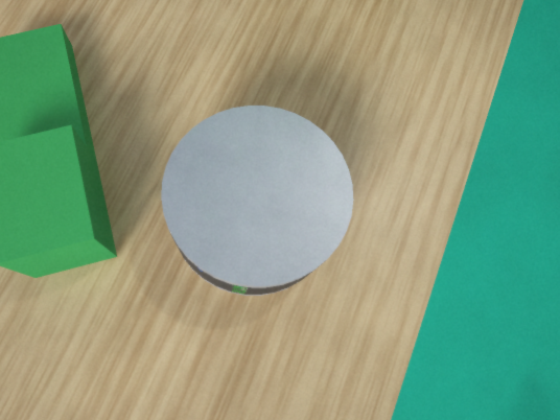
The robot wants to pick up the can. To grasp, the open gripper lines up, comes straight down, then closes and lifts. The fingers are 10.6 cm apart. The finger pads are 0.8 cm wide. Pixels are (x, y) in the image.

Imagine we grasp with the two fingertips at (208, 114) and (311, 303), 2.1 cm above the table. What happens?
It's held firmly, and lifts cleanly.
